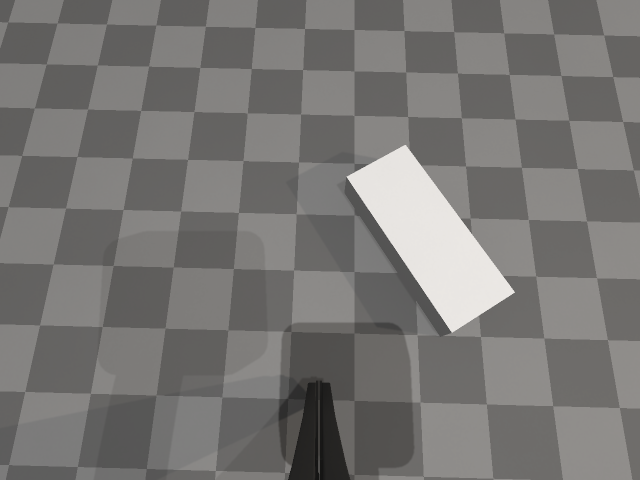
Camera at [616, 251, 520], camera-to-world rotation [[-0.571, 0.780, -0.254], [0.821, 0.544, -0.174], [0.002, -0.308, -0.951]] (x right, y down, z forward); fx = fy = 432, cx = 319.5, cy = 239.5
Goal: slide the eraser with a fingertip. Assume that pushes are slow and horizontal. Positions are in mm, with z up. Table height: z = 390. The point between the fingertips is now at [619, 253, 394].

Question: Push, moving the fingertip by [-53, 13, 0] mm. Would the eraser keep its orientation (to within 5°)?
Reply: No.

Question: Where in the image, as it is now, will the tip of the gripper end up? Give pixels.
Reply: [455, 265]
